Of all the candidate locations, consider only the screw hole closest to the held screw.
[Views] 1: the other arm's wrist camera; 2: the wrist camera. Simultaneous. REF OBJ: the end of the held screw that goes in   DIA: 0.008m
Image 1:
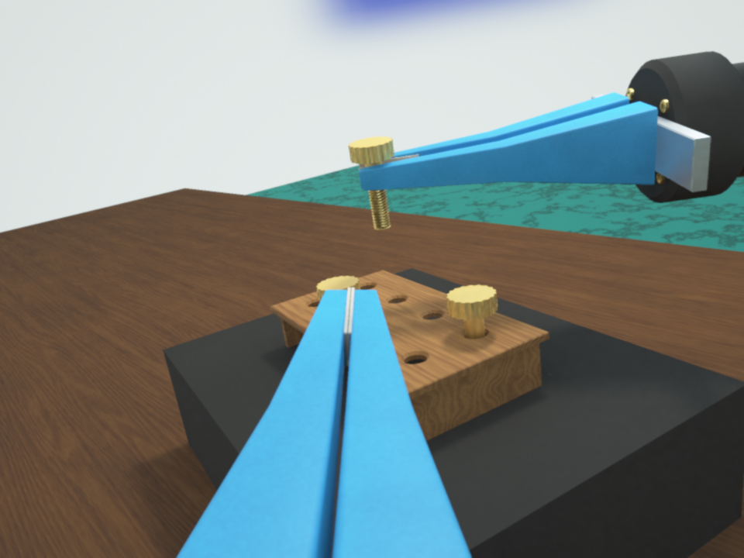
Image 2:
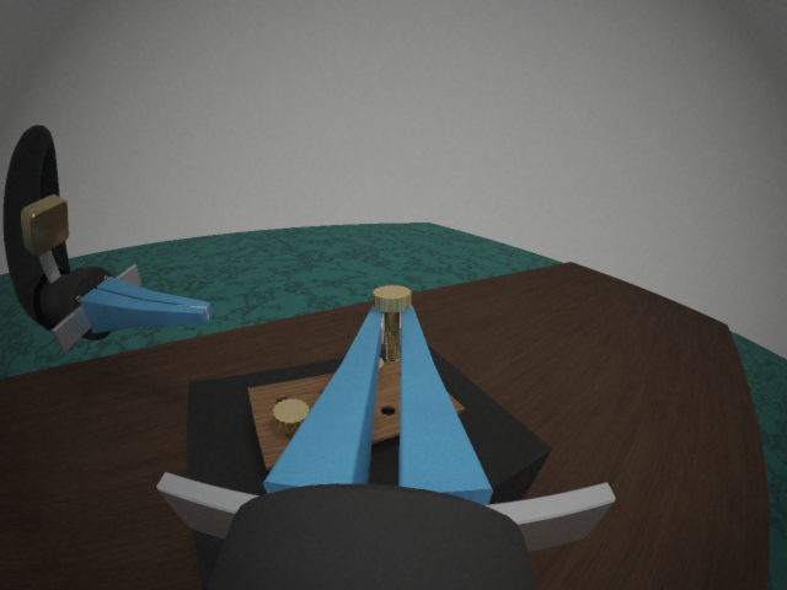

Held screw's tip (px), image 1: (382, 227)
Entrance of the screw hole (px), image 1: (396, 299)
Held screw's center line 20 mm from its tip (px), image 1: (376, 184)
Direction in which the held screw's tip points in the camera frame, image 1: [0.14, 0.90, 0.41]
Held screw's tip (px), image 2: (393, 358)
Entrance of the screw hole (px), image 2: (387, 409)
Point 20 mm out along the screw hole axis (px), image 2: (390, 383)
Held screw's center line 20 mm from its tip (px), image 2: (392, 326)
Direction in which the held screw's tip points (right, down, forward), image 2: [0.00, 0.93, 0.38]
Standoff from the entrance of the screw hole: 35 mm
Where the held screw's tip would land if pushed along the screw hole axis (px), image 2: (388, 407)
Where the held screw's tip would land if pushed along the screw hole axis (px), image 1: (392, 299)
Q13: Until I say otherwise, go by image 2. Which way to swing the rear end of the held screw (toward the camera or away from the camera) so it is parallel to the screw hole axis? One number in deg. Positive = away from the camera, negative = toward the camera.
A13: 0
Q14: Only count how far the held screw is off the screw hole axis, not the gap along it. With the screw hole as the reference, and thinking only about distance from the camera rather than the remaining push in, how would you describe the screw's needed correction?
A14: Closer to the camera
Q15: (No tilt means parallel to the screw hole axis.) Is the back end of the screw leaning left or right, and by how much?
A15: Left, 6°
